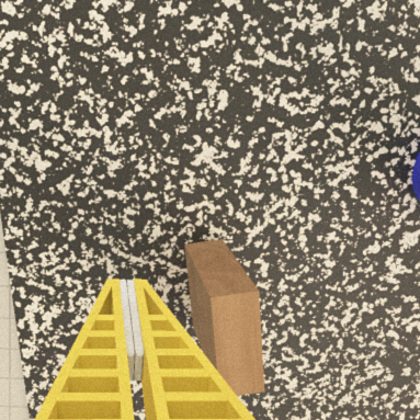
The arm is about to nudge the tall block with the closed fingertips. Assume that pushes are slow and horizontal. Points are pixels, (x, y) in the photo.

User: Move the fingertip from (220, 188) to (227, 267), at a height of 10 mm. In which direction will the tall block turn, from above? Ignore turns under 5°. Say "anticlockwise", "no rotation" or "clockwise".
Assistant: clockwise
